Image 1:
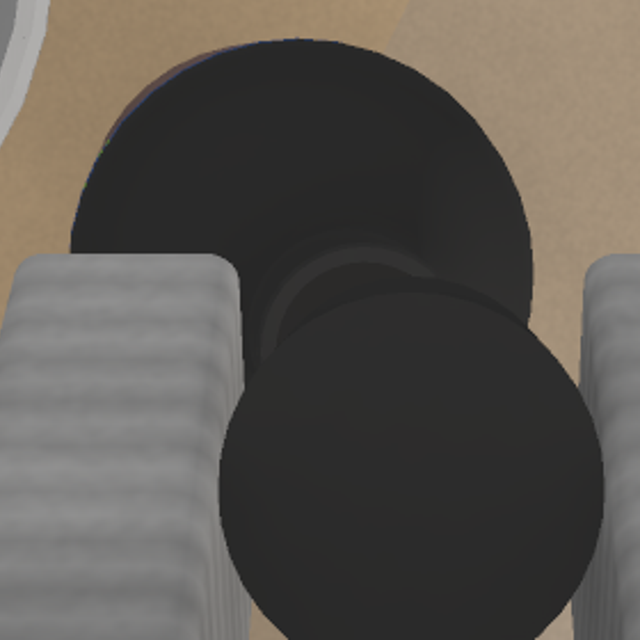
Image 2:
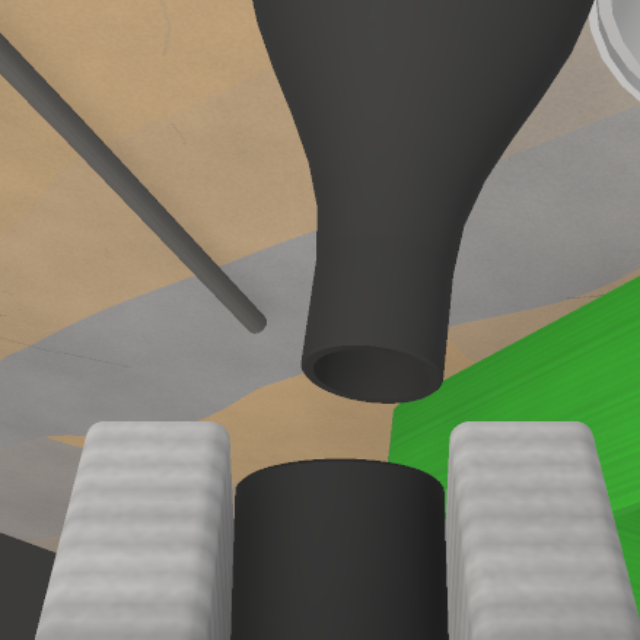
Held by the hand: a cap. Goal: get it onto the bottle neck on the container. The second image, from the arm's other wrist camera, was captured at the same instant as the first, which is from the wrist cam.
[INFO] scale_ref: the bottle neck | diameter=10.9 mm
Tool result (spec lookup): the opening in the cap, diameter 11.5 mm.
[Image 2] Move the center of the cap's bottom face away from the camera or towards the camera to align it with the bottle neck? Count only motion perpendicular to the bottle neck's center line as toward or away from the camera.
Away
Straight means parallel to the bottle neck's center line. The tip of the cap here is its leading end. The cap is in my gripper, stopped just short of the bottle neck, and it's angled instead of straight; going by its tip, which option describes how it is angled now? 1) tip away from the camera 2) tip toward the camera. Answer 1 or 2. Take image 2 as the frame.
2
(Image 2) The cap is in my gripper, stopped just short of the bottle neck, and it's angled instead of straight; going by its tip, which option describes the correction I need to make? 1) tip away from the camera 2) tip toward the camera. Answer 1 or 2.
1
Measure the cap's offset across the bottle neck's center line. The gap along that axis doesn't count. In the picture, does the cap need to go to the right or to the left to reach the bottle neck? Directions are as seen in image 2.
It needs to go to the right.
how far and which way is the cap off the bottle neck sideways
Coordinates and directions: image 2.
1.3 mm left
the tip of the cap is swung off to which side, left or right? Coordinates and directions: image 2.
left
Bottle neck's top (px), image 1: (363, 350)
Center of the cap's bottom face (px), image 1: (411, 437)
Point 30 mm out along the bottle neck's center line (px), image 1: (443, 452)
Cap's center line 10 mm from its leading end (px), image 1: (411, 462)
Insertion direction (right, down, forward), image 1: [-0.12, 0.02, 0.99]
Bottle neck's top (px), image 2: (371, 375)
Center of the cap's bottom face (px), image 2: (339, 488)
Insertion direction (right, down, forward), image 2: [0.12, -0.87, 0.47]
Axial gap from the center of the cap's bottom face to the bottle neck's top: 10.2 mm
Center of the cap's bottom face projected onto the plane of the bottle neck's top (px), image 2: (356, 358)
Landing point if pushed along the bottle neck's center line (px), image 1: (387, 403)
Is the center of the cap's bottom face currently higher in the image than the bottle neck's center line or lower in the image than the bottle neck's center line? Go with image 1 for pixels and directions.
Lower
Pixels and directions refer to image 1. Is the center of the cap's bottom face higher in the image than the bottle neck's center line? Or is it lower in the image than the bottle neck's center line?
Lower
